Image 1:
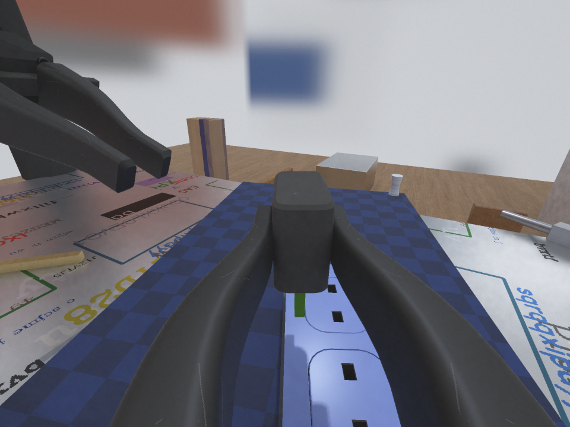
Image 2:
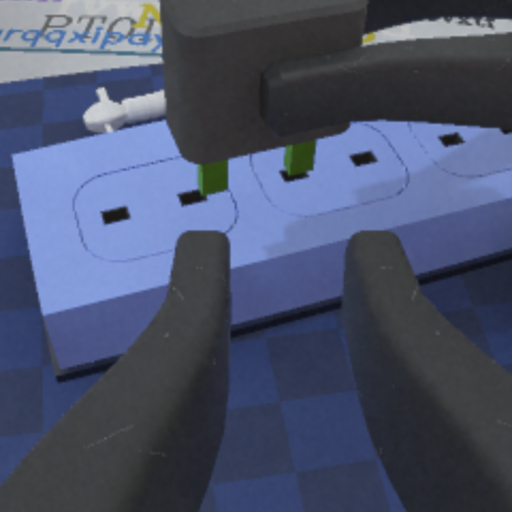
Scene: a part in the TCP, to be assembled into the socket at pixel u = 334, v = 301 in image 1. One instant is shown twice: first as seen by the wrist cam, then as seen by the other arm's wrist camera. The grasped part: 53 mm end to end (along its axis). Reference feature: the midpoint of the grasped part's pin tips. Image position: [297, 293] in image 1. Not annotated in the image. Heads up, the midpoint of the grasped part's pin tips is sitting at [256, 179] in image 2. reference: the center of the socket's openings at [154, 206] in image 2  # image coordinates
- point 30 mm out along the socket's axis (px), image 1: [339, 257]
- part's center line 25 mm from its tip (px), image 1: [299, 247]
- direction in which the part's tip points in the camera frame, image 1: [0.00, 0.91, 0.42]
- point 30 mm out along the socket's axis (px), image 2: [145, 122]
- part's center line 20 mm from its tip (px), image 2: [259, 115]
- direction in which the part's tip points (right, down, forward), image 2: [-0.02, 0.64, 0.77]
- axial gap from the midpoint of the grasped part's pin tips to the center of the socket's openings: 24.1 mm
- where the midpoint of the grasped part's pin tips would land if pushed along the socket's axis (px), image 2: [254, 245]
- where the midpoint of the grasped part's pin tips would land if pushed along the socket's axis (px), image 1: [296, 331]
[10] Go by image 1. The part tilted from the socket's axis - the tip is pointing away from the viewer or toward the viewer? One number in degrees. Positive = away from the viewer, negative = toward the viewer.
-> 1
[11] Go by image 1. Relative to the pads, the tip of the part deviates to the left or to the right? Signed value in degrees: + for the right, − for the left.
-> 0
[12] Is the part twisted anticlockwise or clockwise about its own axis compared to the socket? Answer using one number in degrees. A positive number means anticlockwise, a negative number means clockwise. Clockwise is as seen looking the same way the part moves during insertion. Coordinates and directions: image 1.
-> 1
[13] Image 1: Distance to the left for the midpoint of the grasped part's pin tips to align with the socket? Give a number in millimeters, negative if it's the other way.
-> -18.6
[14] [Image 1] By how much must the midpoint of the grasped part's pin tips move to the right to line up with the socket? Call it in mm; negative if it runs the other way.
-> 18.6
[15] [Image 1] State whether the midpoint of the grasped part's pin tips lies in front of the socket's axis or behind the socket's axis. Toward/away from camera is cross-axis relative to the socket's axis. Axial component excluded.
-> in front
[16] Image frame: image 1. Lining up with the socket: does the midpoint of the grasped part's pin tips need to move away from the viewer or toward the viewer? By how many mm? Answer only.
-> 24.8 mm away
